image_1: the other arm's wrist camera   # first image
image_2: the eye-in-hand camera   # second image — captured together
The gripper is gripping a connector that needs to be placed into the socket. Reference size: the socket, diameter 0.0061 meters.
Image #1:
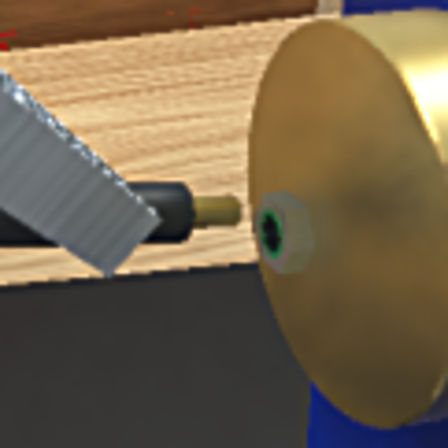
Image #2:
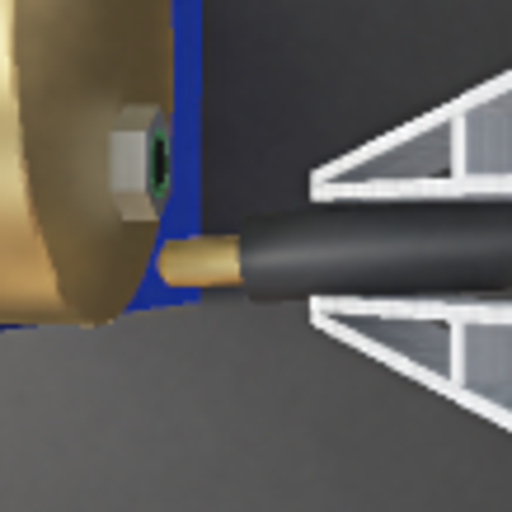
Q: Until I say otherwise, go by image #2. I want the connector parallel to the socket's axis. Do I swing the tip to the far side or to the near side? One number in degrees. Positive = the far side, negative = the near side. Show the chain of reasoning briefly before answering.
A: If it were straight, the connector would be seen about 76° from end-on
It's seen about 67° from end-on
Its rear end leans 76 - 67 = 9° to the near side, so its tip points to the far side
Final answer: -9

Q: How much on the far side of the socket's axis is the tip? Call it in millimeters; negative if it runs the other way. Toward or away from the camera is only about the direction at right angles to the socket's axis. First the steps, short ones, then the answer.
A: Image #2: tip at [164, 264], socket at [159, 163]
Image #1: tip at [237, 211], socket at [271, 234]
Let g be the gap along the axis, d the offset away from image #2's camera, and s the offset downward in image #2
s ≈ 11.6 mm
In image #2 it looks 0.6 mm out along the axis: 0.97 g + 0.25 d - 0.01 s = 0.6
In image #1 it looks -4.6 mm across the axis (down is positive): 0.89 d - 0.47 s = -4.6
Solving: g = 0.5 mm, d = 1.0 mm
Final answer: 1.0

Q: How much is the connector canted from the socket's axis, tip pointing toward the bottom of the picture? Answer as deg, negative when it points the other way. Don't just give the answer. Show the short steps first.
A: Tip at [164, 264]
30 mm back along its center line: [418, 247]
If it were straight, that would be at [425, 267]
The difference has a component of 20.6 px toward the top of the picture
At about 9.1 px/mm, that's 20.6 / 9.1 = 2.3 mm
Its rear end leans asin(2.3 / 30) = 4° that way, so its tip points toward the bottom of the picture
Final answer: 4
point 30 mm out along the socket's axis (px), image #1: [94, 261]
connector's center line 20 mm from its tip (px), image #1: [131, 213]
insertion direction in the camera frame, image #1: [0.95, -0.10, 0.30]
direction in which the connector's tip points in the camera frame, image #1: [0.91, 0.03, 0.41]
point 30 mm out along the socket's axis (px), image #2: [421, 162]
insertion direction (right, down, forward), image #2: [-0.98, -0.01, 0.22]
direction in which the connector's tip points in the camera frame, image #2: [-0.93, 0.06, 0.37]
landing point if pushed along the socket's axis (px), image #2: [160, 264]
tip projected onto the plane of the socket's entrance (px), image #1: [239, 211]

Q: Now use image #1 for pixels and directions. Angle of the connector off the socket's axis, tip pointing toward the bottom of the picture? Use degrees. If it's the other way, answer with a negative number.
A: 6

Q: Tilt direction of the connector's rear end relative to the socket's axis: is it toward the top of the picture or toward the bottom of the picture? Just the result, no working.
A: up
